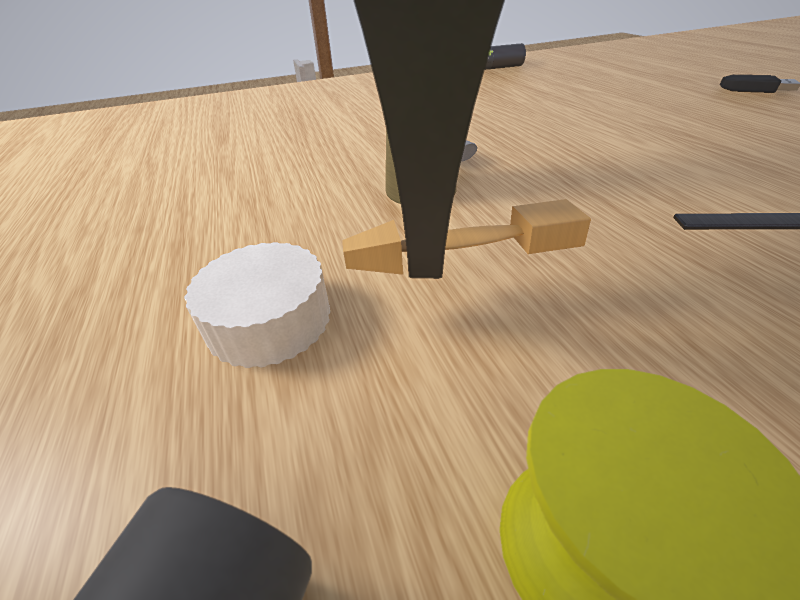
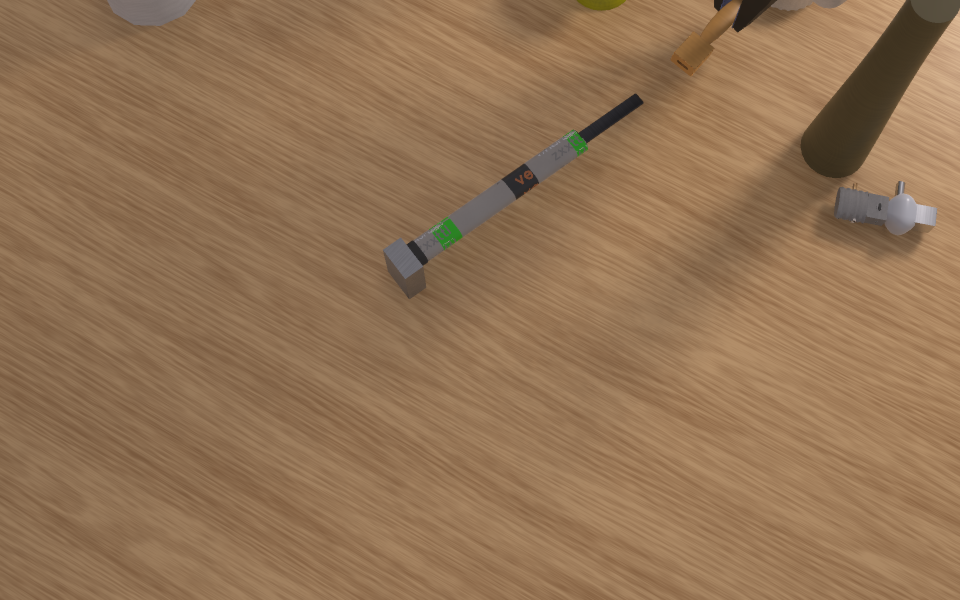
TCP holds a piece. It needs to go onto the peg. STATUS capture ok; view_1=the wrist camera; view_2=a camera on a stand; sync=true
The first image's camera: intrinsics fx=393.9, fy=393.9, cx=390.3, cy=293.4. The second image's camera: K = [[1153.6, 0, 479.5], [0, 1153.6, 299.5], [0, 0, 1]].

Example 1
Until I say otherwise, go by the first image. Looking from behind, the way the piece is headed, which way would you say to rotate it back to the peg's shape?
Clockwise.
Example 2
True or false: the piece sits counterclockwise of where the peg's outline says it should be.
True.
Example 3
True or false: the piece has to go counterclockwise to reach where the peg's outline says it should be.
False.
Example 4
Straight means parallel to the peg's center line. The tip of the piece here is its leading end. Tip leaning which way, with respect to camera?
Away from the camera.
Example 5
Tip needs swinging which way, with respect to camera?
Toward the camera.
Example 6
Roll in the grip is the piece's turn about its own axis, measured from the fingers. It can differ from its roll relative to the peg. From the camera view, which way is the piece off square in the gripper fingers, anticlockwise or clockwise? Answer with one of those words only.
anticlockwise
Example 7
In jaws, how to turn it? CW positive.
+5°
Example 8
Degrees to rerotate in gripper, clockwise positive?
+5°
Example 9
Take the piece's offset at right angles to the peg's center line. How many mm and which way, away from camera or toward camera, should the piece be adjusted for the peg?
1.6 mm away from the camera.
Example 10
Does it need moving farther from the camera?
Yes.
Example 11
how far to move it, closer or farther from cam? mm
farther, 1.6 mm
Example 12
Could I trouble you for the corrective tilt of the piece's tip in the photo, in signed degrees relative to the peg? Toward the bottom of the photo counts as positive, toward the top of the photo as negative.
+7°
